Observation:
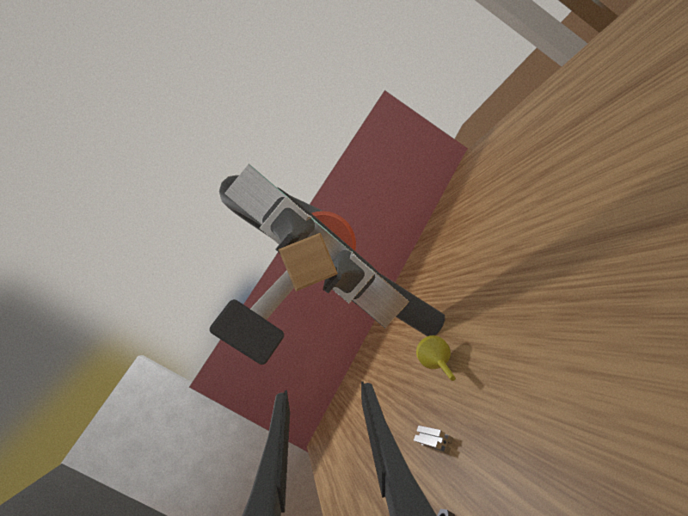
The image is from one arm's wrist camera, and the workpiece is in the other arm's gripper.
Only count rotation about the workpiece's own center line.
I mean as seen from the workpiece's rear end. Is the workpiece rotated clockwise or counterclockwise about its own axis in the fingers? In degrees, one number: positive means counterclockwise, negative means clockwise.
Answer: 27
